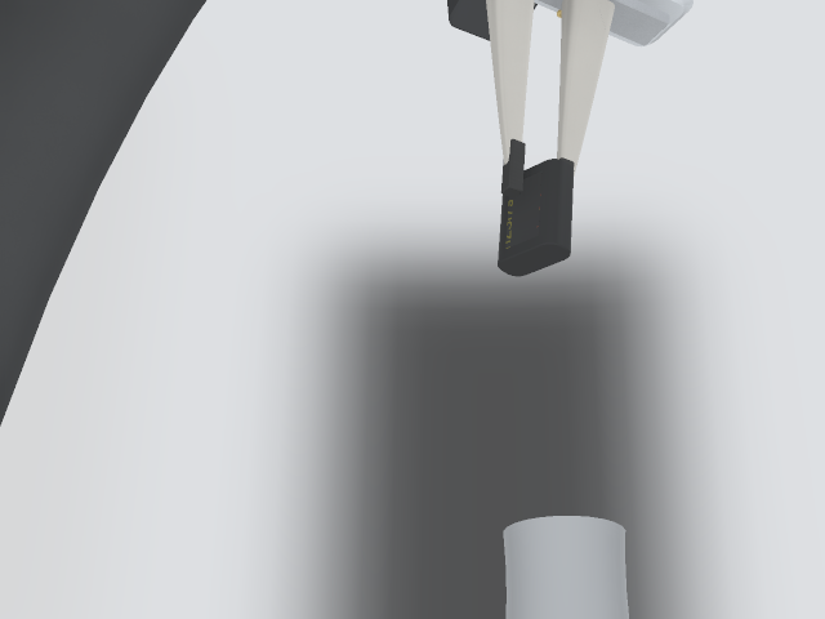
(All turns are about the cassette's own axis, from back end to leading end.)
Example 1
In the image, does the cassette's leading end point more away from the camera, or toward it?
toward

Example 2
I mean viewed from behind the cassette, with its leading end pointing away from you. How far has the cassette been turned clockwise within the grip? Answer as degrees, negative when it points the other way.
-18
